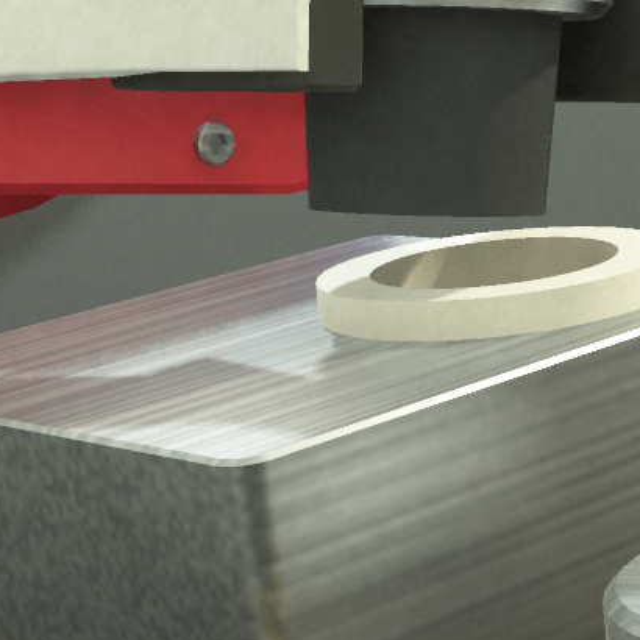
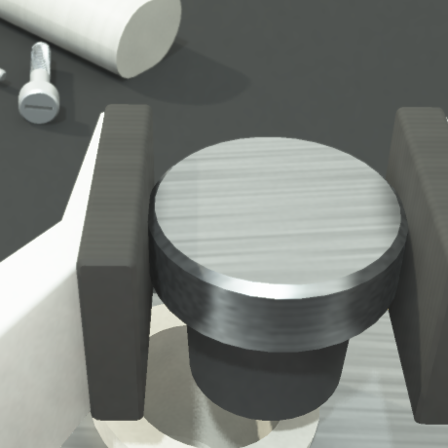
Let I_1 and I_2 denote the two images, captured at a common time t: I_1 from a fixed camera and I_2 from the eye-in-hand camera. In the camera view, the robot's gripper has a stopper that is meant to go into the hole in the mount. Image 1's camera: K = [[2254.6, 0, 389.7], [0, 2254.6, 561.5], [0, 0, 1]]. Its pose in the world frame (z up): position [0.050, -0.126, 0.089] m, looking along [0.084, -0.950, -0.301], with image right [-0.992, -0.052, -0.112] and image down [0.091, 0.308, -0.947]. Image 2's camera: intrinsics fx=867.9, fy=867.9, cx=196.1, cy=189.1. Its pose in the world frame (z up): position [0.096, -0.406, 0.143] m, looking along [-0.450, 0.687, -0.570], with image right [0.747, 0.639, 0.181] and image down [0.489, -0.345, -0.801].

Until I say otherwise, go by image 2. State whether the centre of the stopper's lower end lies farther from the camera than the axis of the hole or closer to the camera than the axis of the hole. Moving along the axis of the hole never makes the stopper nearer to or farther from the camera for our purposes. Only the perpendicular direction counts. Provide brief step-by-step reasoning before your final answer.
Image 2: bottom at (265, 360), hole at (207, 382)
Image 1: bottom at (426, 211), hole at (493, 261)
Let g be the gap along the axis, d the offset away from image 2's camera, and s the offset to the right in image 2
s ≈ 6.8 mm
In image 2 it looks 5.2 mm out along the axis: 0.68 g + 0.73 d - 0.03 s = 5.2
In image 1 it looks 5.0 mm out along the axis: 0.98 g - 0.16 d - 0.07 s = 5.0
Solving: g = 5.9 mm, d = 1.9 mm
Answer: Farther

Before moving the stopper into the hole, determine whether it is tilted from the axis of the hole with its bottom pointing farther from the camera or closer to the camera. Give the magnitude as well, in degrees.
3° farther

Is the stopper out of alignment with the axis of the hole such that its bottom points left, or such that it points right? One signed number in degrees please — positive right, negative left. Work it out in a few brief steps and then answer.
Bottom at (265, 360)
20 mm back along its center line: (273, 248)
If it were straight, that would be at (301, 249)
The difference has a component of 27.2 px left
At about 8.06 px/mm, that's 27.2 / 8.06 = 3.4 mm
Its tail end leans asin(3.4 / 20) = 10° that way, so its bottom points right
Answer: 10
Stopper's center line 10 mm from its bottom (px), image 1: (429, 96)
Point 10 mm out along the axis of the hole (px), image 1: (482, 151)
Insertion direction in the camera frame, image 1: [0.11, 0.95, 0.30]
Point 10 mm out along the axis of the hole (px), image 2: (221, 332)
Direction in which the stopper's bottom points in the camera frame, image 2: [0.00, 0.81, 0.59]
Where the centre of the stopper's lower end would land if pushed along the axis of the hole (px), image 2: (255, 388)
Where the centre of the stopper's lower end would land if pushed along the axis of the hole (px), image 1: (433, 277)
